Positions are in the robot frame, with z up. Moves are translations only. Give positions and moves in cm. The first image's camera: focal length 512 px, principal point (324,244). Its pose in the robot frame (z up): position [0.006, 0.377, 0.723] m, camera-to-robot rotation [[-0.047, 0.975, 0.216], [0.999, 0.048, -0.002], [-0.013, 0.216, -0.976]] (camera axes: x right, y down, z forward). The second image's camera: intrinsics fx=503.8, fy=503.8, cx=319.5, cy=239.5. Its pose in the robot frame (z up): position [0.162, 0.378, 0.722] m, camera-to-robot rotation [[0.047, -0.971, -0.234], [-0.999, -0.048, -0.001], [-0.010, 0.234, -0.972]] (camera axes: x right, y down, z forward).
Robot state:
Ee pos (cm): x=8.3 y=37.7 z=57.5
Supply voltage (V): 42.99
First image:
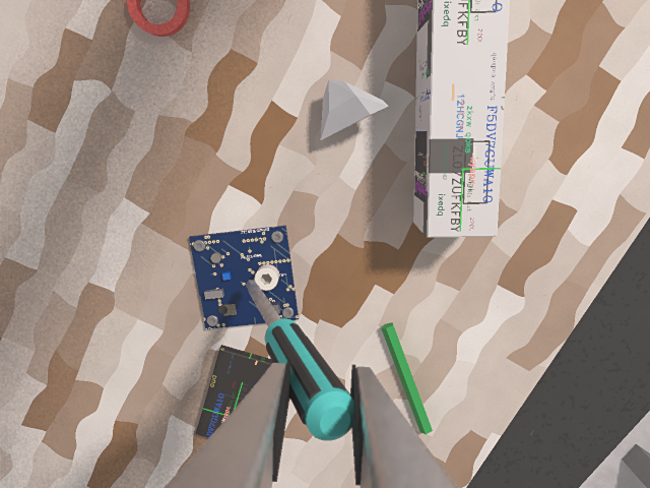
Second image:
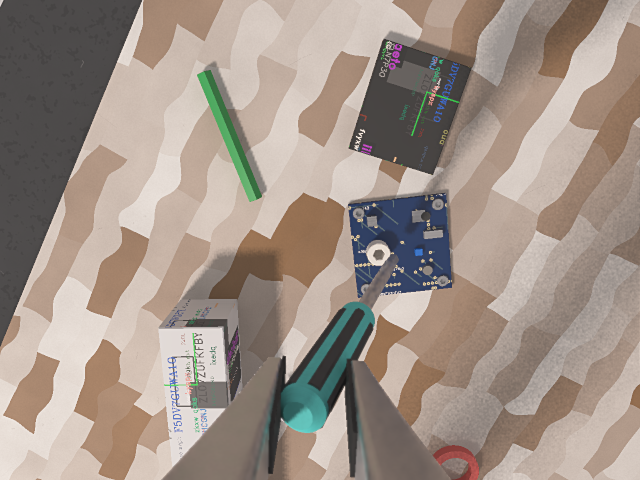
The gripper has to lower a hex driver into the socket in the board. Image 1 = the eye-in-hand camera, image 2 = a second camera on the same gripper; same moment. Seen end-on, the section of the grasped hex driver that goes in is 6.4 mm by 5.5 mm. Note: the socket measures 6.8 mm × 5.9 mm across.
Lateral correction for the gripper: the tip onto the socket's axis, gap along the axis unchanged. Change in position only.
x=-0.1 y=0.7 z=0.0
